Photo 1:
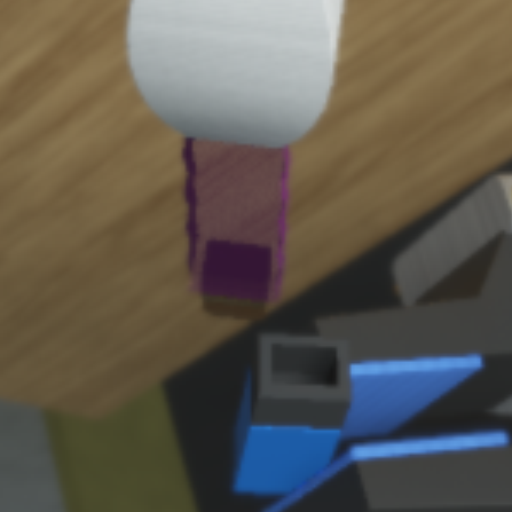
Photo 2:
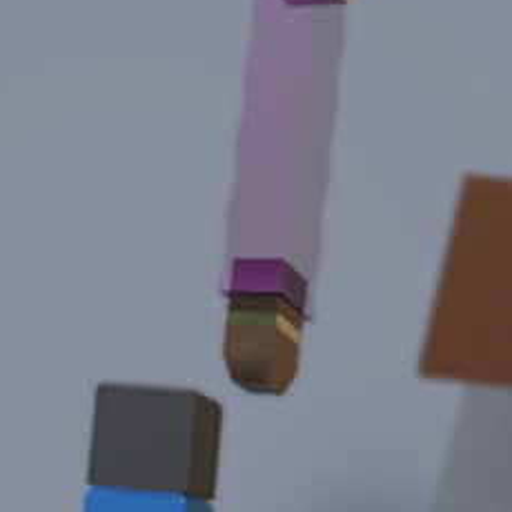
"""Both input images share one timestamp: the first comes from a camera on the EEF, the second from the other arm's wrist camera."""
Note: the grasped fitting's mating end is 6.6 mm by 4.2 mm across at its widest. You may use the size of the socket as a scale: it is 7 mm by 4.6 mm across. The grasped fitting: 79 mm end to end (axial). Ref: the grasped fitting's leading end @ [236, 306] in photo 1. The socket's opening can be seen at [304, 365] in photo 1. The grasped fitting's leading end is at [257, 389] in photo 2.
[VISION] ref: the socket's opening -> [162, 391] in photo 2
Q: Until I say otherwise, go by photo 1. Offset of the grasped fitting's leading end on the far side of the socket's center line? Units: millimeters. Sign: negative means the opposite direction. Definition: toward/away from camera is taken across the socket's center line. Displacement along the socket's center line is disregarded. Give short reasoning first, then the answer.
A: Photo 1: leading end at [236, 306], socket at [304, 365]
Photo 2: leading end at [257, 389], socket at [162, 391]
Let g be the gap along the axis, d the offset away from photo 1's camera, and s the offset to the right in photo 1
s ≈ -8.4 mm
In photo 1 it looks 3.8 mm out along the axis: 0.46 g + 0.88 d + 0.05 s = 3.8
In photo 2 it looks 0.9 mm out along the axis: 1.0 g + 0.04 d + 0.09 s = 0.9
Solving: g = 1.5 mm, d = 4.0 mm
Final answer: +4.0
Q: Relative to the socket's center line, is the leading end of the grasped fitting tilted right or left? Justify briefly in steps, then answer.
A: Leading end at [236, 306]
30 mm back along its center line: [237, 144]
If it were straight, that would be at [268, 146]
The difference has a component of 30.1 px left
At about 11.21 px/mm, that's 30.1 / 11.21 = 2.7 mm
Its back end leans asin(2.7 / 30) = 5° that way, so its leading end points right
Final answer: right
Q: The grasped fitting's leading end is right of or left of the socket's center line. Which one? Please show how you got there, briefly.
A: Leading end at [236, 306], socket at [304, 365]
Gap along the axis ≈ 1.4 mm
Pushed straight in, it lands at [235, 313]
Its miss has a component of 79.9 px left
Scale that way ≈ 9.49 px/mm
Offset = 79.9 / 9.49 = 8.4 mm
Final answer: left
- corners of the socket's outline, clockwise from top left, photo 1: [271, 343], [337, 347], [338, 386], [272, 383]
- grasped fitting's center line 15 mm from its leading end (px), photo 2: [278, 206]
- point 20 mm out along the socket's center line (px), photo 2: [188, 130]
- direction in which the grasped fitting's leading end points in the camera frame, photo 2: [-0.13, 0.97, -0.19]
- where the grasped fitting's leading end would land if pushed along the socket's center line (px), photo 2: [255, 407]
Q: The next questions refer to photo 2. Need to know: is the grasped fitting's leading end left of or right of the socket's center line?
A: right
